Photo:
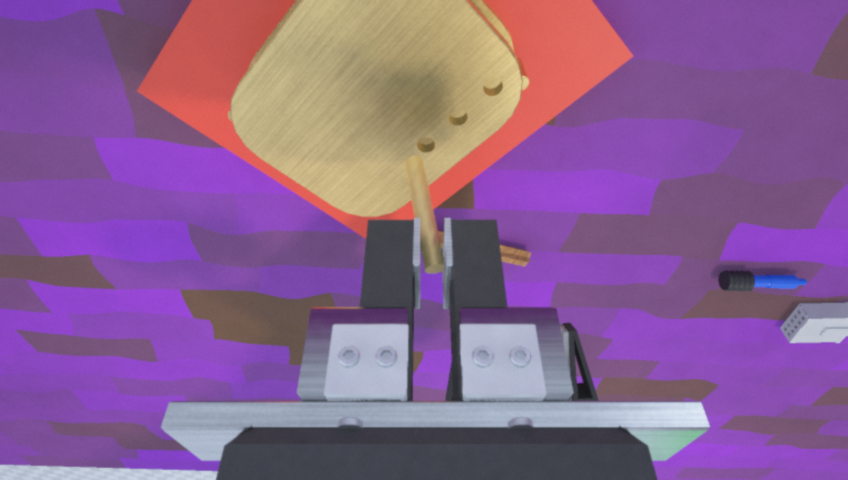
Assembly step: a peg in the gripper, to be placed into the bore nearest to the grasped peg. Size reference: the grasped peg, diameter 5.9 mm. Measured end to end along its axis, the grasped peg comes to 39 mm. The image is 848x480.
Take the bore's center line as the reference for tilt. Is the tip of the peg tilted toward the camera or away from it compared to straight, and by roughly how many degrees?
Toward the camera, 16°
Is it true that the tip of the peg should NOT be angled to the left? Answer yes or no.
yes
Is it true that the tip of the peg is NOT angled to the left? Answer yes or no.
no
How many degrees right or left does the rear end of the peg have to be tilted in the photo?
10° left.
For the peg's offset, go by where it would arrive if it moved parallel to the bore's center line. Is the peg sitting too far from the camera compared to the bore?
No
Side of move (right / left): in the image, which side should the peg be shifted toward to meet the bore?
Right
